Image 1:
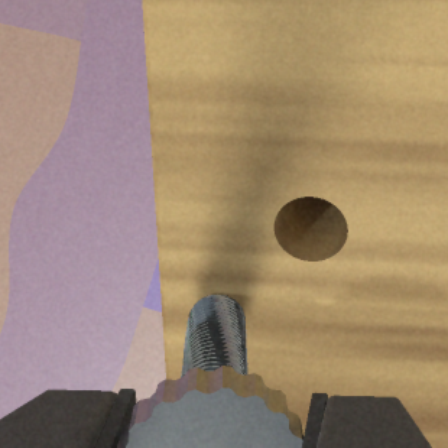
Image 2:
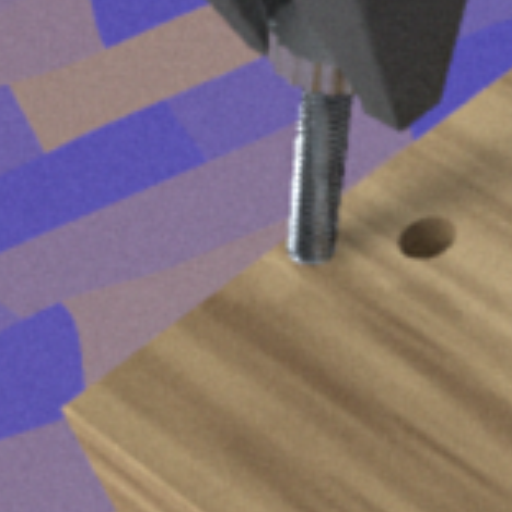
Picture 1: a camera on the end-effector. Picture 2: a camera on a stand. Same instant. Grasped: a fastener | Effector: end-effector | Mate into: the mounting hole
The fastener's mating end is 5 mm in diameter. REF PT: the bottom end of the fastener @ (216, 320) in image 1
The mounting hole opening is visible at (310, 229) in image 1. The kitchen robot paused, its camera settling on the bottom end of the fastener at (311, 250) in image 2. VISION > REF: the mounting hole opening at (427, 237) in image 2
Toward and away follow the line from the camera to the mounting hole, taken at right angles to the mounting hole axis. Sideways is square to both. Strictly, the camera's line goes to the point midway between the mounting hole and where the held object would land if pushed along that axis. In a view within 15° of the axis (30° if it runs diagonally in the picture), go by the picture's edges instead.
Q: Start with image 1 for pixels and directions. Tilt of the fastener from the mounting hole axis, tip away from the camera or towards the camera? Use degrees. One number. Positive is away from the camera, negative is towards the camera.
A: 18
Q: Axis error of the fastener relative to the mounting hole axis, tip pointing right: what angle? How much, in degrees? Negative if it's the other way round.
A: -6
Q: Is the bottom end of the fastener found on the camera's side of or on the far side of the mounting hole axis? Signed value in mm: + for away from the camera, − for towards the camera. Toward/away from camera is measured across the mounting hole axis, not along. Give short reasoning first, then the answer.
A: Image 1: tip at (216, 320), mounting hole at (310, 229)
Image 2: tip at (311, 250), mounting hole at (427, 237)
Let g be the gap along the axis, d the offset away from image 1's camera, and s the offset to the right in image 1
s ≈ -5.4 mm
In image 1 it looks 9.3 mm out along the axis: 0.51 g + 0.86 d + 0.05 s = 9.3
In image 2 it looks 2.7 mm out along the axis: 0.73 g - 0.15 d - 0.67 s = 2.7
Solving: g = 0.9 mm, d = 10.6 mm
So: 10.6
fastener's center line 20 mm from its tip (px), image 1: (213, 415)
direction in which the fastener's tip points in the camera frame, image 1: [-0.19, -0.11, 0.98]
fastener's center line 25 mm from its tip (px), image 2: (330, 67)
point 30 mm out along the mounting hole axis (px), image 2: (356, 26)
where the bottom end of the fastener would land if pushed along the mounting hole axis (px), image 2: (313, 256)
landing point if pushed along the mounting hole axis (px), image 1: (218, 314)
